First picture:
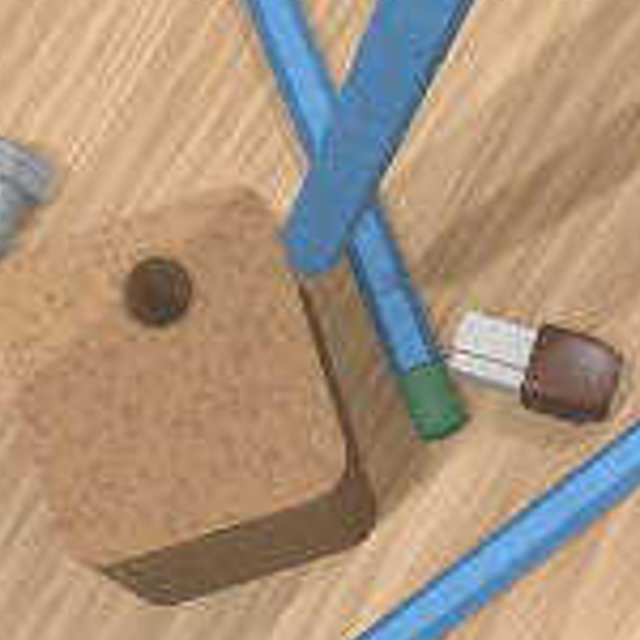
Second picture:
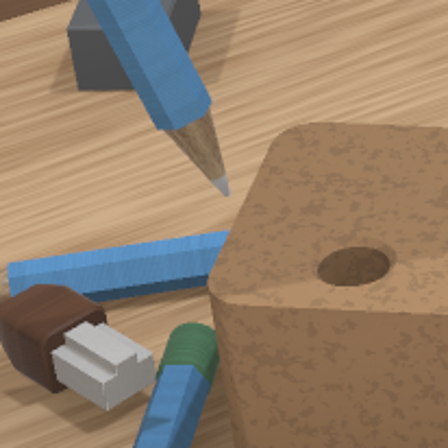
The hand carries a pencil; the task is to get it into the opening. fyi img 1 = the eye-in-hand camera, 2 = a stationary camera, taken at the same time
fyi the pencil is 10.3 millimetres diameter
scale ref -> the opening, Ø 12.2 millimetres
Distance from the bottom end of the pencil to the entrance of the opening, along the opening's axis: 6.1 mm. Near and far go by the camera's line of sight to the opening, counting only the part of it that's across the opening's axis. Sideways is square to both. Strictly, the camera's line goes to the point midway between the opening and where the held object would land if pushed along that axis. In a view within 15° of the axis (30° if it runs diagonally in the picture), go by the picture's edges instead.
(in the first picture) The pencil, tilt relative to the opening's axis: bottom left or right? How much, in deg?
left, 19 deg

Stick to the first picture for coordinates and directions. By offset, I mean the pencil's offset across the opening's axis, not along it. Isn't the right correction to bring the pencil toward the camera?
No

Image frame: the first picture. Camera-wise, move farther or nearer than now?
Farther
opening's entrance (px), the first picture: [156, 289]
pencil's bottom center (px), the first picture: [294, 285]
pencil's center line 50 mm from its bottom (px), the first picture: [358, 146]
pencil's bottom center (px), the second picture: [227, 195]
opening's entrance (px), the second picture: [353, 261]
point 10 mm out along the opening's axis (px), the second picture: [347, 212]
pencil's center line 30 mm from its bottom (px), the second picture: [148, 47]
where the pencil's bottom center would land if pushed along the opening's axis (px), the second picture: [232, 224]
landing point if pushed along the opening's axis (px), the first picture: [300, 298]
